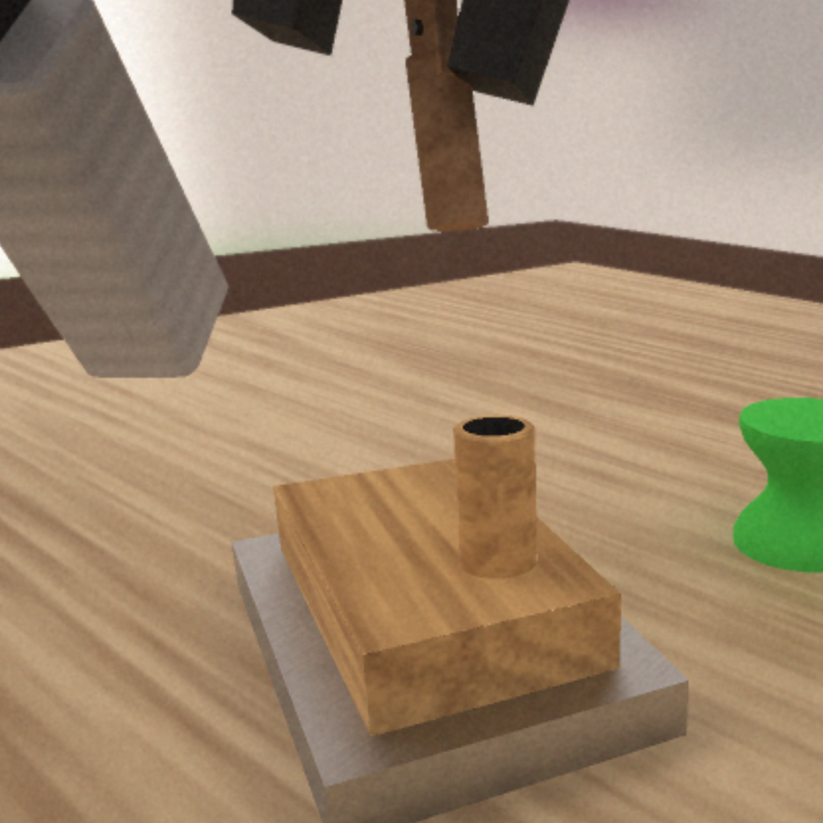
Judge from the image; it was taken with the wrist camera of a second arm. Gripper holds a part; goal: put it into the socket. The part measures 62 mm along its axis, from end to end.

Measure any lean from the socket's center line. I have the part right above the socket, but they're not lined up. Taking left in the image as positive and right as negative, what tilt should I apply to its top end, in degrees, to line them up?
-5°

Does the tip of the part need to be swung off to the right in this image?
No.

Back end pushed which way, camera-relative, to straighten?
Toward the camera.

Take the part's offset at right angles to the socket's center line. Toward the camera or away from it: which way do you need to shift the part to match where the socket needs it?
Away

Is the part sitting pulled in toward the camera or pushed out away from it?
Pulled in toward the camera, 6 mm.

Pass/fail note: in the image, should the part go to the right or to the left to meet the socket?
To the right
